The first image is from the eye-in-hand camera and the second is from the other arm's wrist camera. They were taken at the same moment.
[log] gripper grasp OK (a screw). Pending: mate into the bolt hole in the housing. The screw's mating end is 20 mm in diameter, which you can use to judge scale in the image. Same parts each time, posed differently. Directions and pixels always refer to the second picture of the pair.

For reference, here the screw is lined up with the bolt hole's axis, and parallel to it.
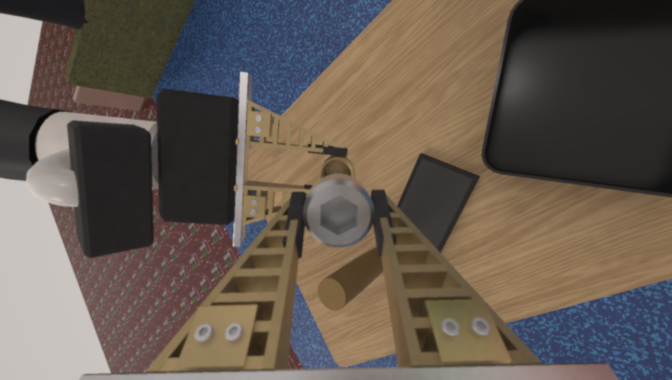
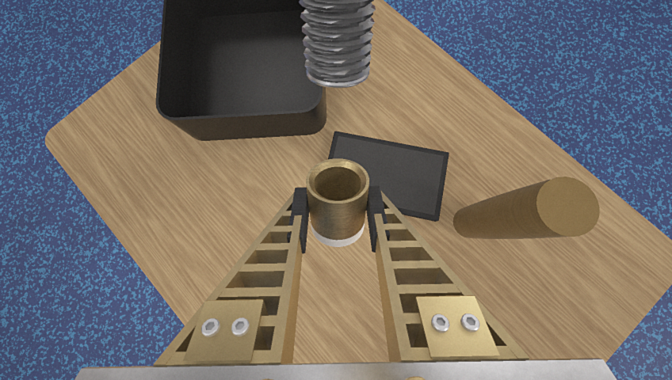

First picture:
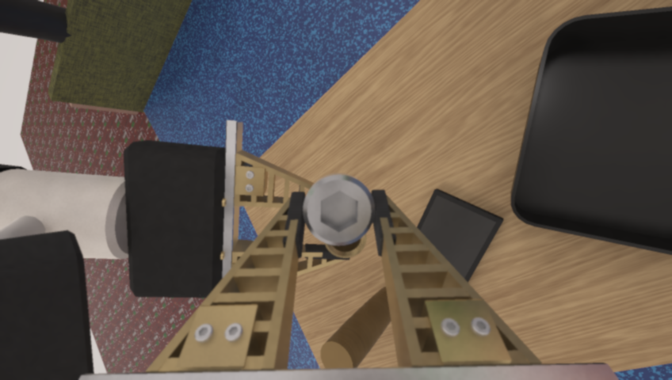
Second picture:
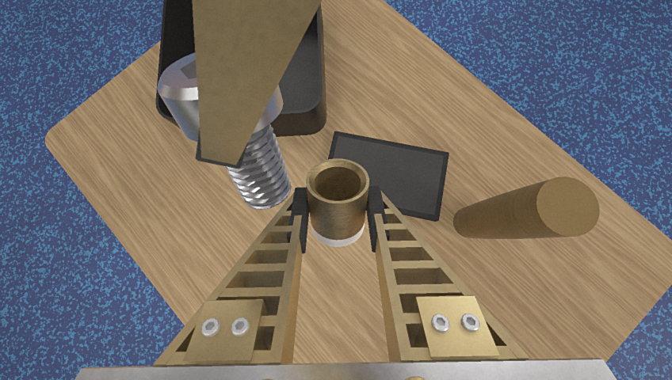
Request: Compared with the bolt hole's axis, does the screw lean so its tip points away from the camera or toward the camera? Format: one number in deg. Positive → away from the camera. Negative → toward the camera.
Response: -1.7

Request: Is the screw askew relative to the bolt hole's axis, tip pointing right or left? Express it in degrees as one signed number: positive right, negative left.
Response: 6.4

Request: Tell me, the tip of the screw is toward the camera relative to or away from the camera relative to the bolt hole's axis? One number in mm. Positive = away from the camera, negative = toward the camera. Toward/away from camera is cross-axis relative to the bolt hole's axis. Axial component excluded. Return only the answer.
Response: -4.5

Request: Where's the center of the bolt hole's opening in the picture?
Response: (337, 179)

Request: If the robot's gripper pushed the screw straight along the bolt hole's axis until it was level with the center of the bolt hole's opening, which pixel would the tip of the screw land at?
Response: (268, 195)

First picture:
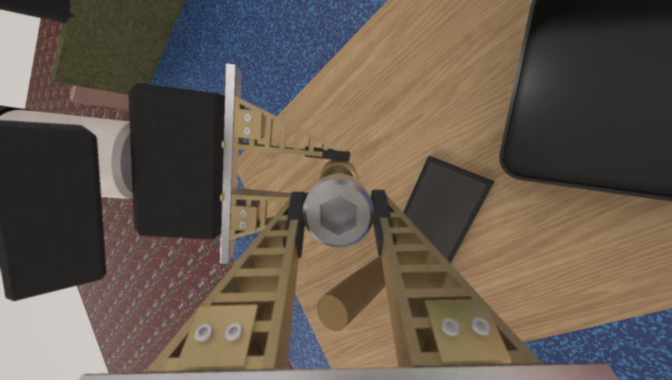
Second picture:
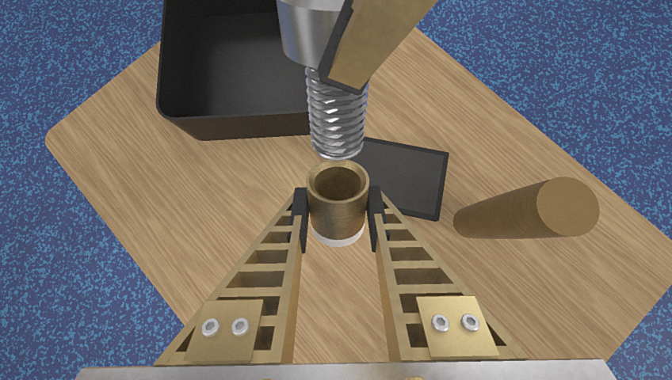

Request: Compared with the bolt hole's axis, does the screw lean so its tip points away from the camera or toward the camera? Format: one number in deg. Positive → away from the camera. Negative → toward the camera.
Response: 1.1

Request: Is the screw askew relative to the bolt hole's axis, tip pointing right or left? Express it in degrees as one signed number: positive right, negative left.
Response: -0.2

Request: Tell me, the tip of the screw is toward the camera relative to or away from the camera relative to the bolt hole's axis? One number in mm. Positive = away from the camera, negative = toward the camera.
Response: 0.0

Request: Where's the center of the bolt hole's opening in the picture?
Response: (337, 179)

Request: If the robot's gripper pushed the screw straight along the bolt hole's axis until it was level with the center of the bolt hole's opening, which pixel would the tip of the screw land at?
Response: (337, 179)
